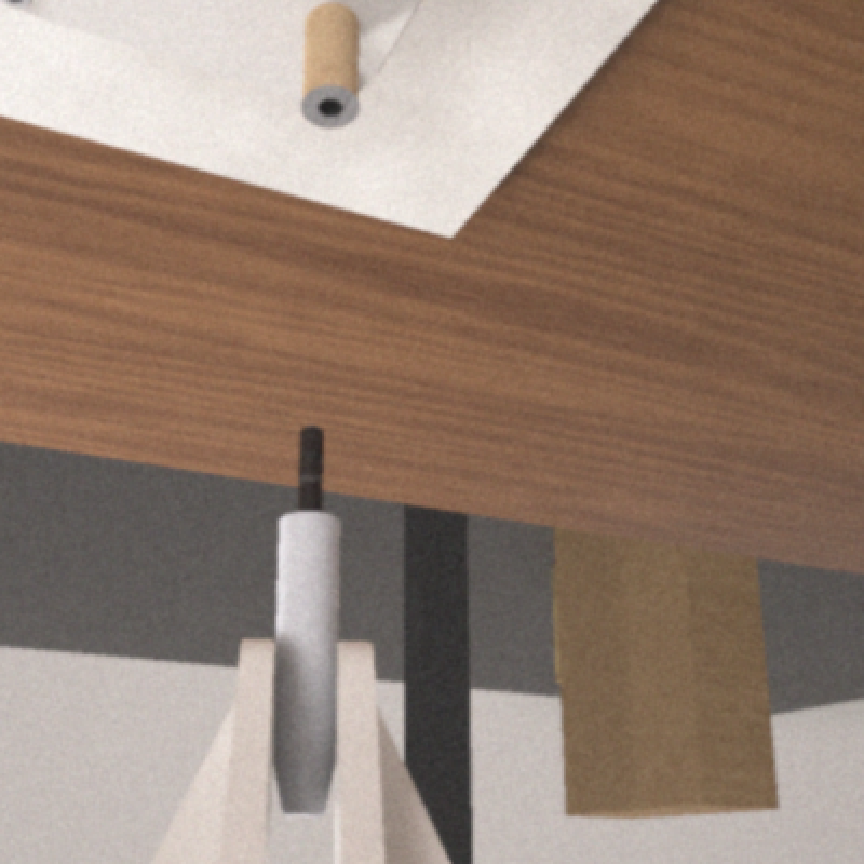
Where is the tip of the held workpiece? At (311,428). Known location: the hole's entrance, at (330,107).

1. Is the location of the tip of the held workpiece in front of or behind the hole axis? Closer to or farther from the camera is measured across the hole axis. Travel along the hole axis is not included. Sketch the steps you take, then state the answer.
Tip at (311,428), hole at (330,107)
Gap along the axis ≈ 51.4 mm
Pushed straight in, it lands at (318,120)
Its miss has a component of 12.9 px away from the viewer
Scale that way ≈ 4.82 px/mm
Offset = 12.9 / 4.82 = 2.7 mm
=> behind
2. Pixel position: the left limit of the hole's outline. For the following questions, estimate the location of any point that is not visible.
(317,107)
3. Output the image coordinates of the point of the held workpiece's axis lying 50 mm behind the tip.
(303,786)
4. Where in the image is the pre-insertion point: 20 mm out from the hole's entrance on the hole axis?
(328,222)
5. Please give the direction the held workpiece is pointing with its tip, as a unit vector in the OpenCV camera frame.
[0.02, -0.97, 0.24]
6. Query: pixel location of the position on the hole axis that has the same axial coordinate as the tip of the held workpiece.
(324,420)
